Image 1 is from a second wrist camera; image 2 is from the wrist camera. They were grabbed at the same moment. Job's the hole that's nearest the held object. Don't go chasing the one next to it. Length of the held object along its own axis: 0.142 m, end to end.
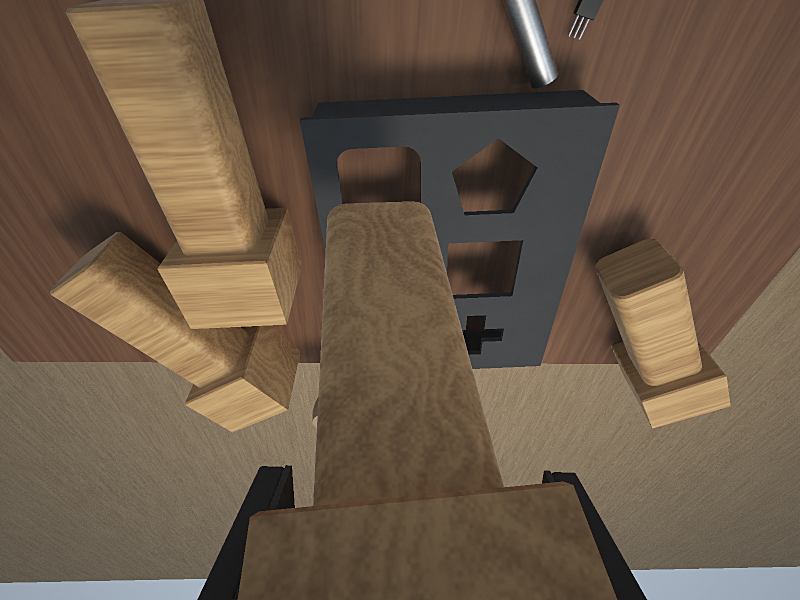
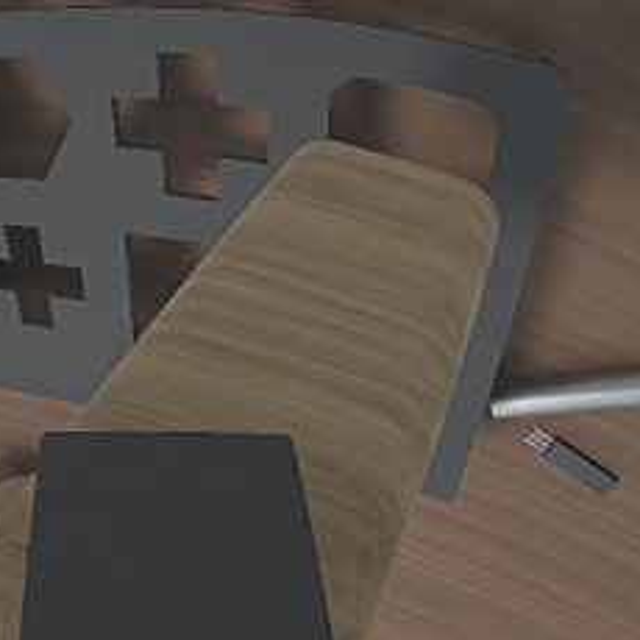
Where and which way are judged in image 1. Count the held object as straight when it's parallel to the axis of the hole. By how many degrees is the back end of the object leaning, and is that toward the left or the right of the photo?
4°, toward the right.

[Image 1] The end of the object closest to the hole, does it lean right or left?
It leans left.

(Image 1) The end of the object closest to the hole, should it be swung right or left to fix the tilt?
It should be swung right.

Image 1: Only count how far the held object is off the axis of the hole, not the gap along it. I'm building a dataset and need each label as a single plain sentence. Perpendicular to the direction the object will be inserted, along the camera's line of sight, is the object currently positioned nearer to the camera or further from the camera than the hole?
It is positioned nearer to the camera.

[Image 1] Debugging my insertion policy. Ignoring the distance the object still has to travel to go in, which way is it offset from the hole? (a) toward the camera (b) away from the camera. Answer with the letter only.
a

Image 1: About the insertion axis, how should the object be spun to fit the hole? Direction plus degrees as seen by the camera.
CCW 3°

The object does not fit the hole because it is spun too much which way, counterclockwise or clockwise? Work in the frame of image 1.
clockwise

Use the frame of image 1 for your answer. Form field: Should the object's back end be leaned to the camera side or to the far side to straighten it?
The back end should be leaned 4° to the camera side.

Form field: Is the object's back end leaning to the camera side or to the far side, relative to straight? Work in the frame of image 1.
The back end leans 4° to the far side.
